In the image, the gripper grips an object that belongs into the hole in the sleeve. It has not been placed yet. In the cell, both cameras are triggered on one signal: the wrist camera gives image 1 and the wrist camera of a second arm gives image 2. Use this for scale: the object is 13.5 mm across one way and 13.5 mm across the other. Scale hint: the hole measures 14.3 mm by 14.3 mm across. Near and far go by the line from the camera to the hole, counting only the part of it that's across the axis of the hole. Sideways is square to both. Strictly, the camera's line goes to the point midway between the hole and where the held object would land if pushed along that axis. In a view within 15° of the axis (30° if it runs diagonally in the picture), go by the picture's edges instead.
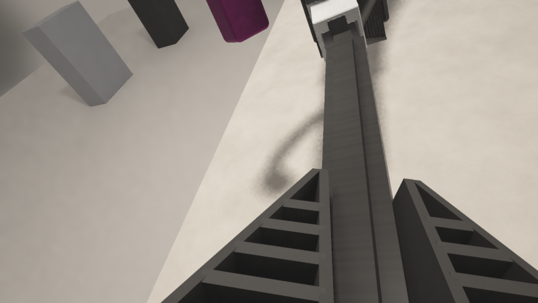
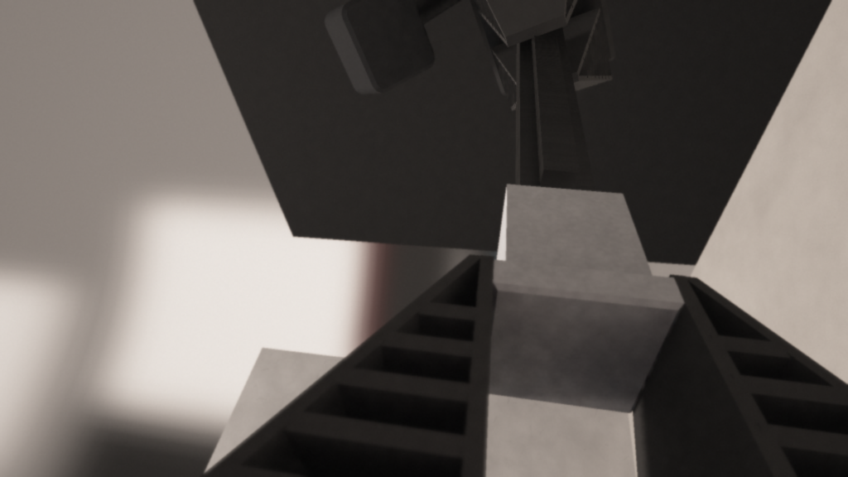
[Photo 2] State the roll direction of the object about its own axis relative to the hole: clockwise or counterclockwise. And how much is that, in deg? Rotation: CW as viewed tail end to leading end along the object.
Counterclockwise, 1°

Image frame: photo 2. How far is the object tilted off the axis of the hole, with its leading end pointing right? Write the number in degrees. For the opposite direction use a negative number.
-1

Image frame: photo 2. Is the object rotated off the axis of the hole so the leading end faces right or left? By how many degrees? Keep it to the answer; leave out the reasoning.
Left, 1°

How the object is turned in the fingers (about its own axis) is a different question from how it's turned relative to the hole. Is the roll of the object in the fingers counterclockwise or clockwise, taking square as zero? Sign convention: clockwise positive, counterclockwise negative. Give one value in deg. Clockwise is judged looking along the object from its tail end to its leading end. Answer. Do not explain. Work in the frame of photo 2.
-24

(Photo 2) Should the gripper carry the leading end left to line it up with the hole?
Yes

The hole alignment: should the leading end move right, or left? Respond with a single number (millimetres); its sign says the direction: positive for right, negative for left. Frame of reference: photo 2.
-0.7

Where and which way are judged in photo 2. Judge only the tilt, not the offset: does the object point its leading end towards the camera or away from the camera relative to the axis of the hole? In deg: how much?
Away, 5°

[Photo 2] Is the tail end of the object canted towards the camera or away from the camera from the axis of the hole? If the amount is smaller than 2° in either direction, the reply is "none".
Towards

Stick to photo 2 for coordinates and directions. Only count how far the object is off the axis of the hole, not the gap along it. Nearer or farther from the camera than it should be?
farther

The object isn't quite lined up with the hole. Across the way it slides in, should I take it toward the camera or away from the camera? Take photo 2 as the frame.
toward

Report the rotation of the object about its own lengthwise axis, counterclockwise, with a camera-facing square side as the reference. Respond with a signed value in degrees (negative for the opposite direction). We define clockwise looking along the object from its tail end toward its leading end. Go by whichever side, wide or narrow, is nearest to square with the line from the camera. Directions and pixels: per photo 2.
15
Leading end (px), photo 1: (346, 49)
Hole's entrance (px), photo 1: (340, 36)
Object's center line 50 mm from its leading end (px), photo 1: (352, 140)
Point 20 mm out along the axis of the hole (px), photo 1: (347, 58)
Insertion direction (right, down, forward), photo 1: [0.07, -0.68, 0.73]
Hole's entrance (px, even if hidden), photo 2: (553, 232)
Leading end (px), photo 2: (554, 201)
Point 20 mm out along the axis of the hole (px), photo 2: (546, 175)
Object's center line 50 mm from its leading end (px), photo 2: (543, 86)
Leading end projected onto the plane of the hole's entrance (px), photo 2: (558, 236)
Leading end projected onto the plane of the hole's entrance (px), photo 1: (342, 37)

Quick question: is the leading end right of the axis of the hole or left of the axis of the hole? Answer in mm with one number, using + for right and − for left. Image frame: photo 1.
0.6

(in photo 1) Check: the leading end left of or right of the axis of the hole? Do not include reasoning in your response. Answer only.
Right
